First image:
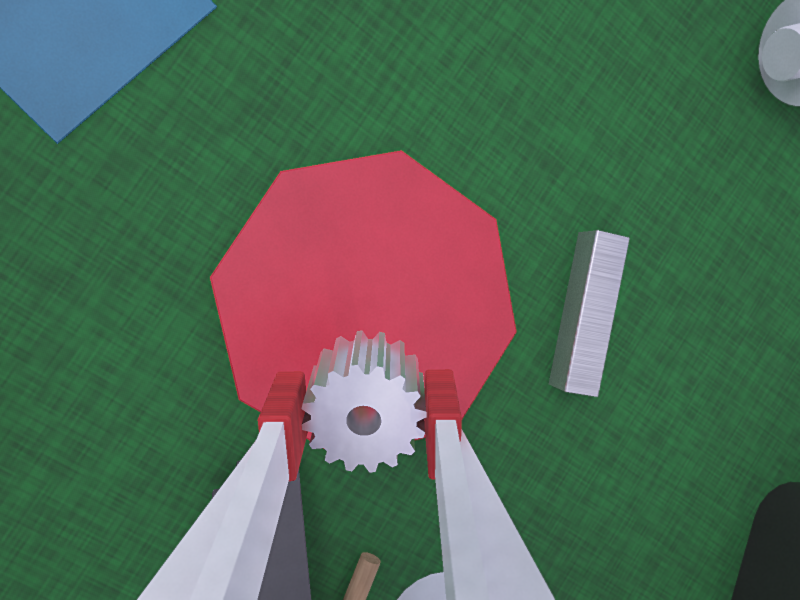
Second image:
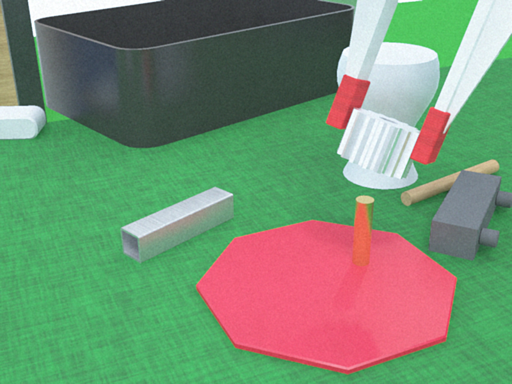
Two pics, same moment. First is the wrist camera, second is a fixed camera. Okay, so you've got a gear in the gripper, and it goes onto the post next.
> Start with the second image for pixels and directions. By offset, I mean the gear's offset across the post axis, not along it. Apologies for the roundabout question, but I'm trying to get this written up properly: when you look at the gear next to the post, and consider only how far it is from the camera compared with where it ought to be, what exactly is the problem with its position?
It's too close to the camera
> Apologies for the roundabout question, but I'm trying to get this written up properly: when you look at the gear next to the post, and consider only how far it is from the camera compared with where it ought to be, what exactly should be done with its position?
Move it farther from the camera
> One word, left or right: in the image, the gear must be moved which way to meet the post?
left
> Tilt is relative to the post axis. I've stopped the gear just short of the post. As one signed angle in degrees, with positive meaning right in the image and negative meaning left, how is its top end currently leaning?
17°
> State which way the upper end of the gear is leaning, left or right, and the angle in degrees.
Right, 17 degrees
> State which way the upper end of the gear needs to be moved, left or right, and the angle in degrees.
Left, 17 degrees
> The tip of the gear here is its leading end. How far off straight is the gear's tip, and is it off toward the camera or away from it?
13°, toward the camera
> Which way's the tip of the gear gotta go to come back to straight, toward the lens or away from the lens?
Away
